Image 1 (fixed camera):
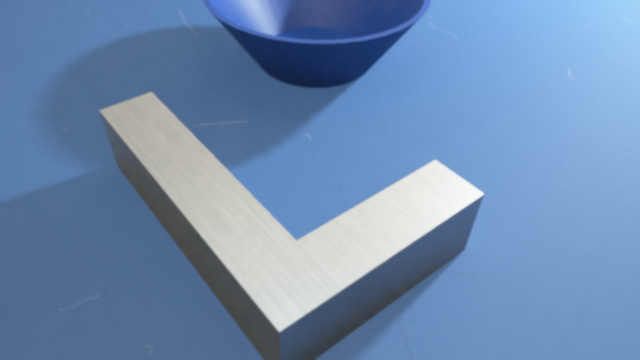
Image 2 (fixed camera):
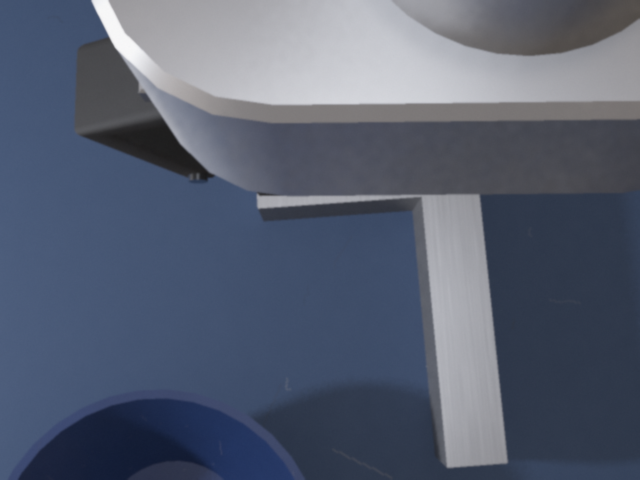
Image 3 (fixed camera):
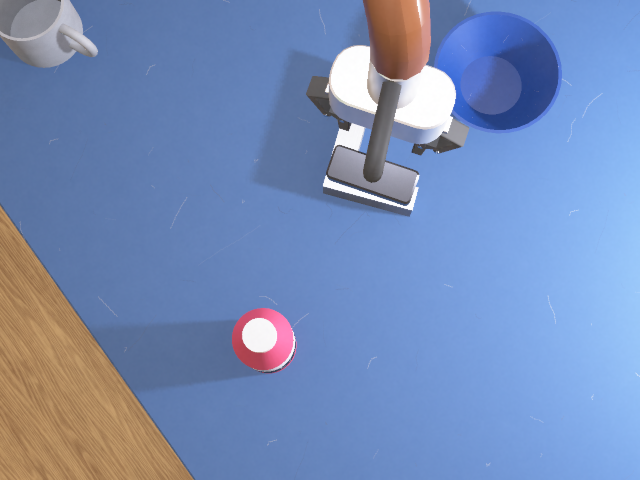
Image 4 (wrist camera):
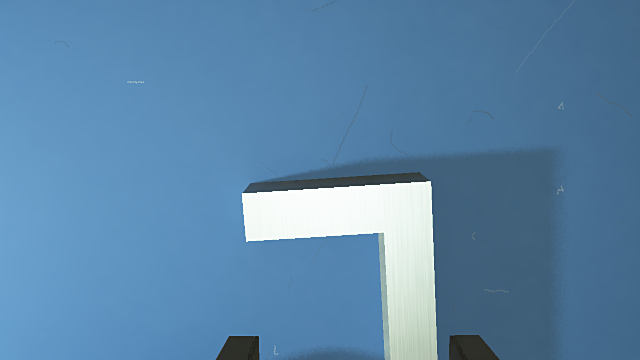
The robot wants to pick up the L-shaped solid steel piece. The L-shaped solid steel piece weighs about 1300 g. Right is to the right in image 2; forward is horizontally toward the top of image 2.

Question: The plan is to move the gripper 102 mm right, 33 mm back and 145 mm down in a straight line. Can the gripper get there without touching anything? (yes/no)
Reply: no
